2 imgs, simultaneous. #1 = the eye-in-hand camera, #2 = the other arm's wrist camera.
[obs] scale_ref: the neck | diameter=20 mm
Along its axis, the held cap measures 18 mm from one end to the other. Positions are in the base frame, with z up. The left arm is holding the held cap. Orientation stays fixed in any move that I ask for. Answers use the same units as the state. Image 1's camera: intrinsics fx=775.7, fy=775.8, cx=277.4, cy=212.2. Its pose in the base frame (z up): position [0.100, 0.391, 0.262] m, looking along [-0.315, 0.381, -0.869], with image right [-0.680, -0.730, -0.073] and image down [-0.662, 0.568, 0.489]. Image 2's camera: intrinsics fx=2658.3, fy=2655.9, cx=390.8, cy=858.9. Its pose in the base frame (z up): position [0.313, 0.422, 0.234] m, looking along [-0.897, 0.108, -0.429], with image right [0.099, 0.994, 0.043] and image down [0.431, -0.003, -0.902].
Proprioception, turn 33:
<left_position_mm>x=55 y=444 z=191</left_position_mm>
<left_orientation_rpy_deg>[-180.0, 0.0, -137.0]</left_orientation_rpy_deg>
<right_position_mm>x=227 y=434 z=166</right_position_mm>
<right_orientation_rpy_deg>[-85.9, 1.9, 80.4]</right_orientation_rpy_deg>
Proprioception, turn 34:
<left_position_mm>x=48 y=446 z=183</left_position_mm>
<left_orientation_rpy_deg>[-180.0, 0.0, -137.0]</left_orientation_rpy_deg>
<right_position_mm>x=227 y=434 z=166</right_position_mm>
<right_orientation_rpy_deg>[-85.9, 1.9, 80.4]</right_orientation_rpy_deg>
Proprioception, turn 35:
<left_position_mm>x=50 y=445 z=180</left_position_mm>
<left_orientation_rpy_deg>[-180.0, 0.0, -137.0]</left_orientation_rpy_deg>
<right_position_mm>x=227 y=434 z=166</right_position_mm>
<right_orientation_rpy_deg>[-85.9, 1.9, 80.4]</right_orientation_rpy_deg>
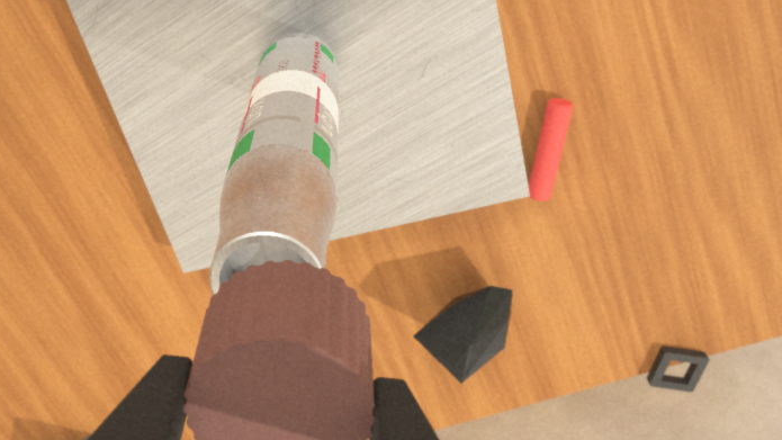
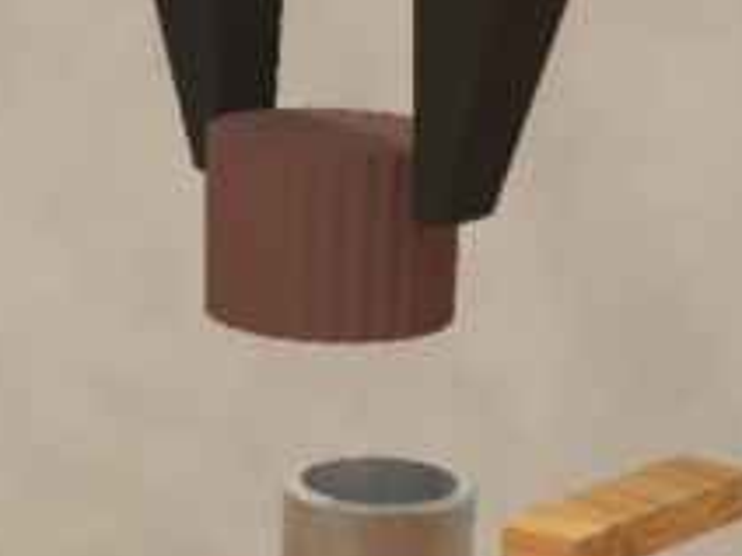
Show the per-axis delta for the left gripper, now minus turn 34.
x=2 y=-1 z=-3
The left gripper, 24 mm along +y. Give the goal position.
x=50 y=469 z=180
